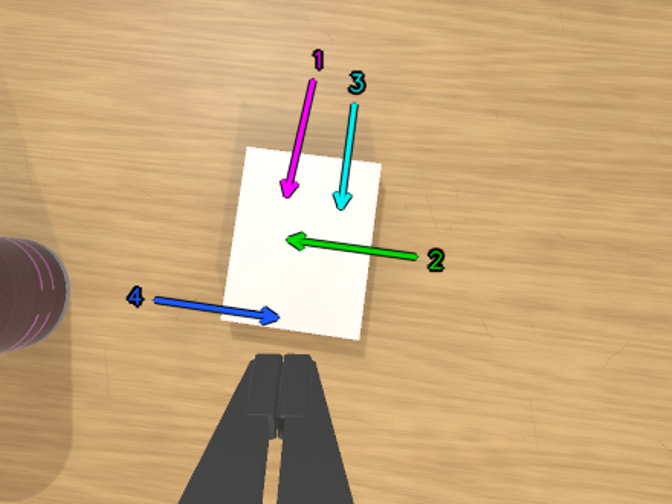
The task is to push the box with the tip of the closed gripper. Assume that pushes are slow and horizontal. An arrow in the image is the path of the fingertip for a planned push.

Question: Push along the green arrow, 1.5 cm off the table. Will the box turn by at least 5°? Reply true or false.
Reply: false
